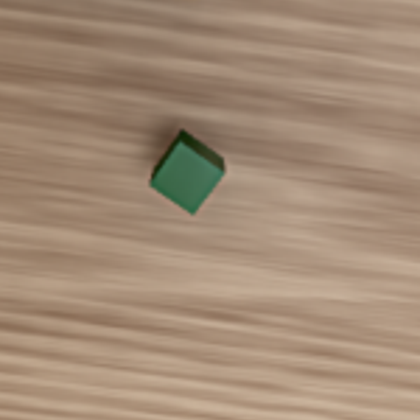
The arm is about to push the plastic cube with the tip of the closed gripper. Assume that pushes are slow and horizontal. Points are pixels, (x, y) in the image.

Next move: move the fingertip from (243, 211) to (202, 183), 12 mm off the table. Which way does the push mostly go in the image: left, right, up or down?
left

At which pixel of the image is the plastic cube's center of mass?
(187, 171)

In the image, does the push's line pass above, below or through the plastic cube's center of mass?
Through it

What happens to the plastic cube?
It slides along with almost no turn.
